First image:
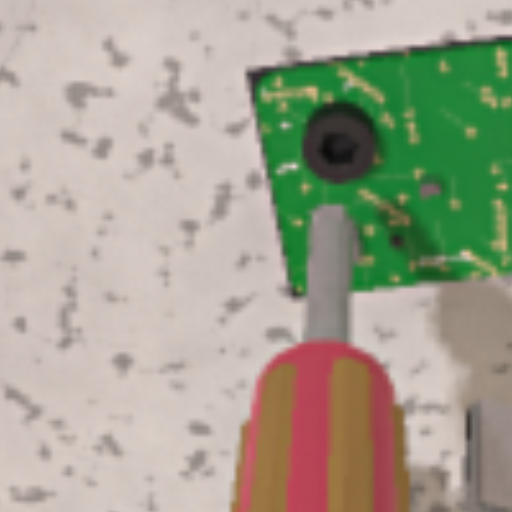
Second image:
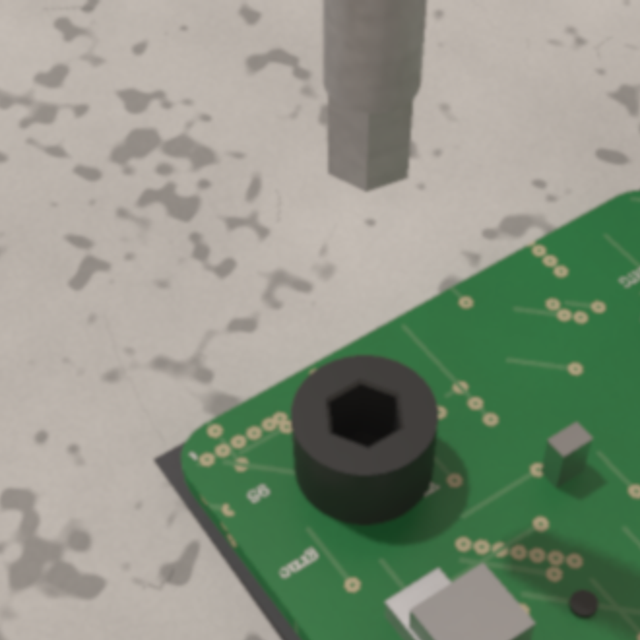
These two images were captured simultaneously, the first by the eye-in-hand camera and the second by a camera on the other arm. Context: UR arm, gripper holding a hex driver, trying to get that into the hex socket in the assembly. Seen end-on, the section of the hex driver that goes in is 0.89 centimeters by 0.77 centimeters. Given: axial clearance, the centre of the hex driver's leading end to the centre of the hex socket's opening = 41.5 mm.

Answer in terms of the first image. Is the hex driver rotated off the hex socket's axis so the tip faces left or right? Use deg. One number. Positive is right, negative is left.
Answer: -1

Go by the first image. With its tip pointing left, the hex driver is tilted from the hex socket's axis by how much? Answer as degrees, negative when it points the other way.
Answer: 1

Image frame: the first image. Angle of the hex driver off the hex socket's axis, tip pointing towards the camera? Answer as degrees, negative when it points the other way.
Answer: -1

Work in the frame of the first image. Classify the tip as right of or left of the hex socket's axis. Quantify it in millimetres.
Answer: 0 mm

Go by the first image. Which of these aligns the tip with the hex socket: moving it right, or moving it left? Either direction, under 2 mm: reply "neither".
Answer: neither

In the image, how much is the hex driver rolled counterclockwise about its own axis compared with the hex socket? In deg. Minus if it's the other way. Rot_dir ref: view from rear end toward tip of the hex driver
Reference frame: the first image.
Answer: -10
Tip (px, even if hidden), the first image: [331, 219]
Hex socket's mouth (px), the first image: [338, 150]
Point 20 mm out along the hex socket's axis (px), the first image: [335, 181]
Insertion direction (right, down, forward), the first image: [0.04, -0.62, 0.78]
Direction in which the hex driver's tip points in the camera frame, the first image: [0.01, -0.61, 0.79]
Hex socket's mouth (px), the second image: [364, 412]
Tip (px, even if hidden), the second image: [369, 163]
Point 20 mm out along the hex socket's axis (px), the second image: [365, 306]
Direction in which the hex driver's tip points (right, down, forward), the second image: [0.00, 0.57, 0.82]
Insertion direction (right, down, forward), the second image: [0.01, 0.55, 0.83]
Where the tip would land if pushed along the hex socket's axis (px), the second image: [365, 414]
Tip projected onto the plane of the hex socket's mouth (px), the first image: [338, 151]

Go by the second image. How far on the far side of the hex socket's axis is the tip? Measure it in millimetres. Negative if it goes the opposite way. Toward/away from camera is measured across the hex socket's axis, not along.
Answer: 0
